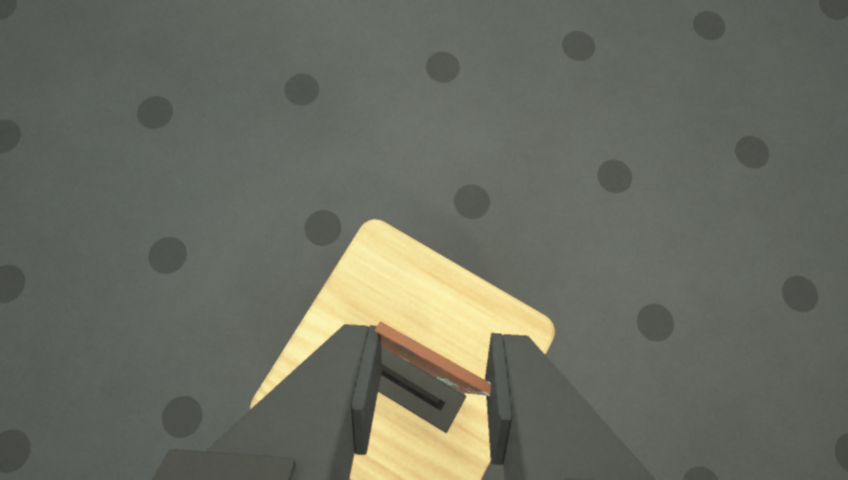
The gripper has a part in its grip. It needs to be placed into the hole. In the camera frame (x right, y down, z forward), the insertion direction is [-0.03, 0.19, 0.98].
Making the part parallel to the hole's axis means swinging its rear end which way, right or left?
left

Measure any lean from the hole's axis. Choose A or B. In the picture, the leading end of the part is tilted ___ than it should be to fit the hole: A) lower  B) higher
A

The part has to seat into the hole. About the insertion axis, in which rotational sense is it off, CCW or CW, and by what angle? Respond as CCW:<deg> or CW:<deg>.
CCW:2

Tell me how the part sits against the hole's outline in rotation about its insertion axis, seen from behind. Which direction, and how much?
Counterclockwise, 2 degrees

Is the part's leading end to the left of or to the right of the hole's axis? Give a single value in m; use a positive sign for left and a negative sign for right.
-0.005

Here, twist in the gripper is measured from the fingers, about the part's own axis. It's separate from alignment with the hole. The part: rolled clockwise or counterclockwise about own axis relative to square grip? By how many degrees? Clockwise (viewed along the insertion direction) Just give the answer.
clockwise, 25 degrees

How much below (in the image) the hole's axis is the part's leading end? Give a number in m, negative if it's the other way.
-0.005

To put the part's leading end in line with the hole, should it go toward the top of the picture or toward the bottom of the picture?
down

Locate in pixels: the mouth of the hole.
[402, 382]

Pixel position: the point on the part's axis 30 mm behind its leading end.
[433, 358]

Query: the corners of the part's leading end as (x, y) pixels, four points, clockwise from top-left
[383, 337], [467, 385], [463, 393], [378, 345]

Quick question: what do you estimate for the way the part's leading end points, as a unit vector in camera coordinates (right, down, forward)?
[-0.06, 0.30, 0.95]

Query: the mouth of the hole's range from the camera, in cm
12.7 cm

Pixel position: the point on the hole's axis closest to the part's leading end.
[402, 385]

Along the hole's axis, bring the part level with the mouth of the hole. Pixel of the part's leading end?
[422, 363]
